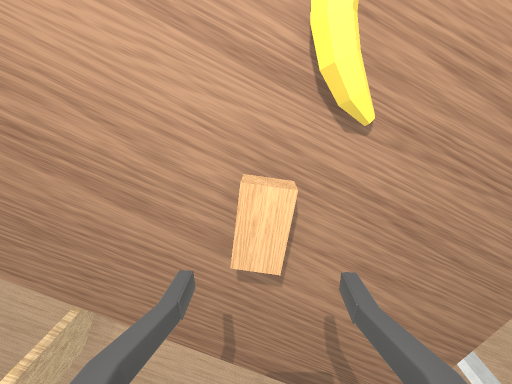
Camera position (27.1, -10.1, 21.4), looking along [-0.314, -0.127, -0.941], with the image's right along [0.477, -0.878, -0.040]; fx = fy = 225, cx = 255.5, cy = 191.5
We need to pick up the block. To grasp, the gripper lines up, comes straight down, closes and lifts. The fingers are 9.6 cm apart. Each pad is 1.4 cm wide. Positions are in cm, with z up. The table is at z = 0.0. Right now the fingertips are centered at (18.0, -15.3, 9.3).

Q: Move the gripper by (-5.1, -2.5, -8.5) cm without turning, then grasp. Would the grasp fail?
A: Yes

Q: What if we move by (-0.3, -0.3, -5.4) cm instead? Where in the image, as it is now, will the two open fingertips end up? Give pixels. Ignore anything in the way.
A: (214, 240) and (321, 241)

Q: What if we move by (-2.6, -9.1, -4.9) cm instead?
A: (285, 301) and (388, 303)
